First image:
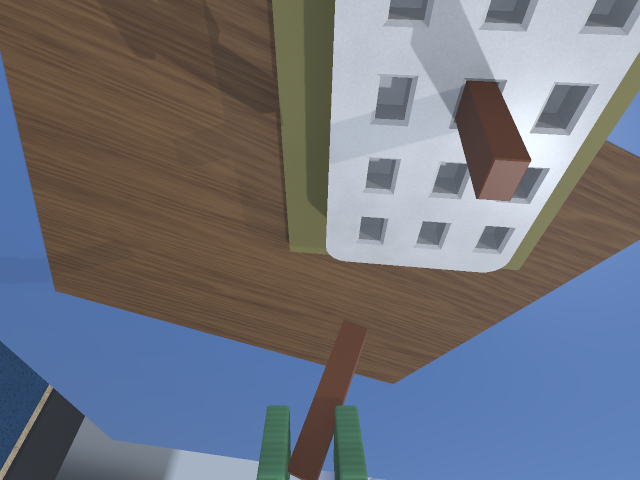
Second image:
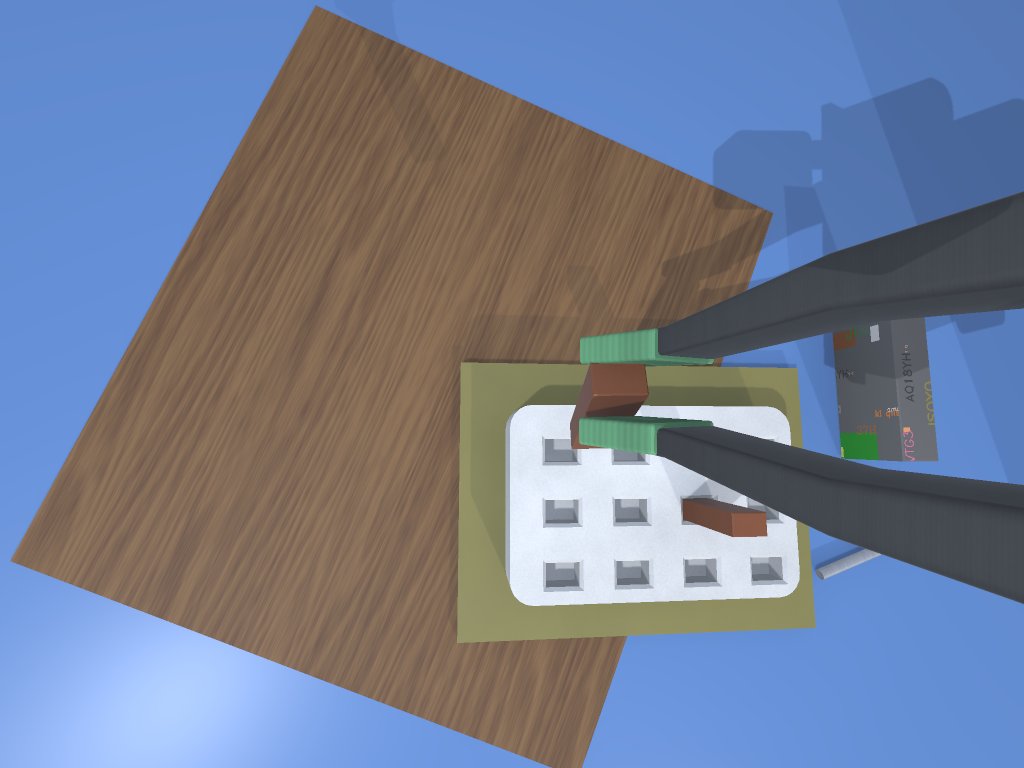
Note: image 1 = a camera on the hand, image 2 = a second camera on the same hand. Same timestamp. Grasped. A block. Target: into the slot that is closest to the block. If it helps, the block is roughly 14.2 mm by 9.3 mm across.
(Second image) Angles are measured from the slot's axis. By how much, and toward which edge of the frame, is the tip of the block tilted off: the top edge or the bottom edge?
16° toward the bottom edge

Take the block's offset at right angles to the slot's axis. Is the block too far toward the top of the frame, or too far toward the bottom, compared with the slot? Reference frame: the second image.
Too far toward the top

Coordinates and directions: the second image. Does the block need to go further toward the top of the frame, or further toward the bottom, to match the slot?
Further toward the bottom

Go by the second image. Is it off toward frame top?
Yes

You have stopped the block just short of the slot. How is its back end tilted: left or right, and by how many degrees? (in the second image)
Left, 6°

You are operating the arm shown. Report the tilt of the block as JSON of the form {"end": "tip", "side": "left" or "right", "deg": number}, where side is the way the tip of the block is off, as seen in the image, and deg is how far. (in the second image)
{"end": "tip", "side": "right", "deg": 6}

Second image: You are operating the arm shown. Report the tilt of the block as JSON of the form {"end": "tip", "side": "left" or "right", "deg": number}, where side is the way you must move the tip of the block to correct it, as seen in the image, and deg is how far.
{"end": "tip", "side": "left", "deg": 6}
